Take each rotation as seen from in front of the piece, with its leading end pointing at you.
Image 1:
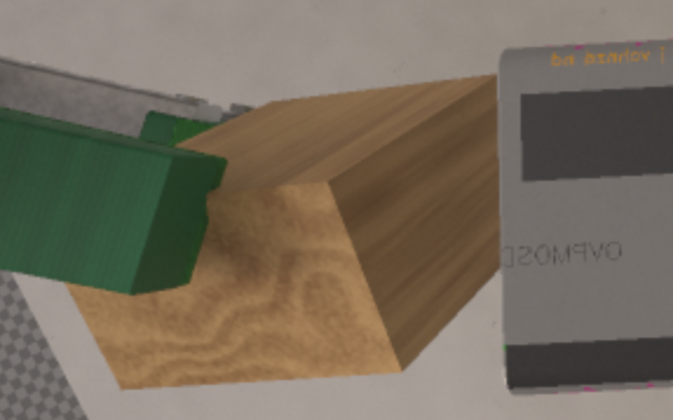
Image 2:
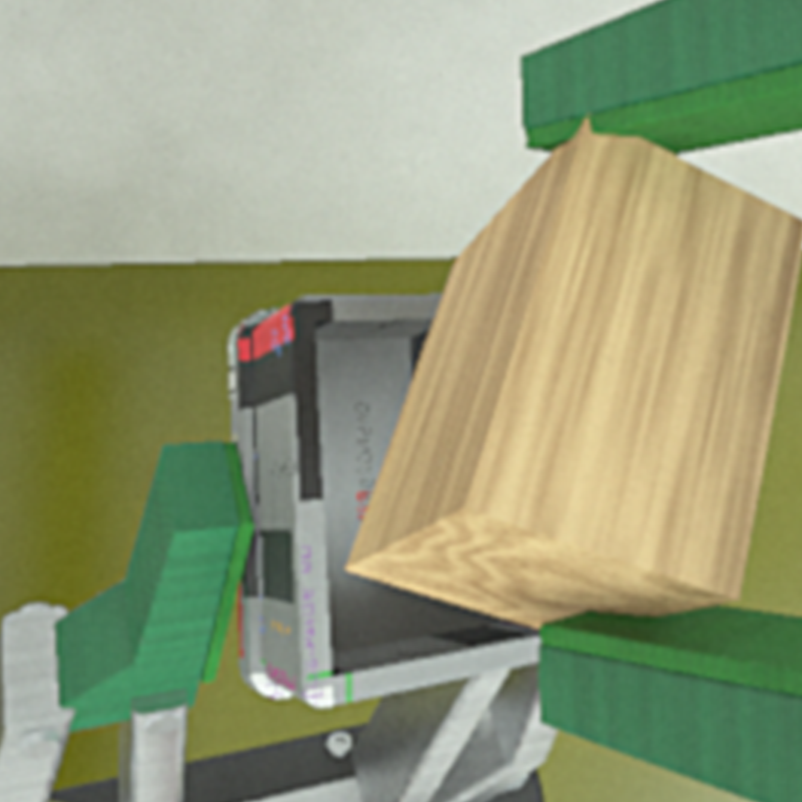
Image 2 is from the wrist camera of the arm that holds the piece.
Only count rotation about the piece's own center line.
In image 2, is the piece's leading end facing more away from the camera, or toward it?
Away
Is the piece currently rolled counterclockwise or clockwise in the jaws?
Counterclockwise
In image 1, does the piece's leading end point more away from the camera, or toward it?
Toward
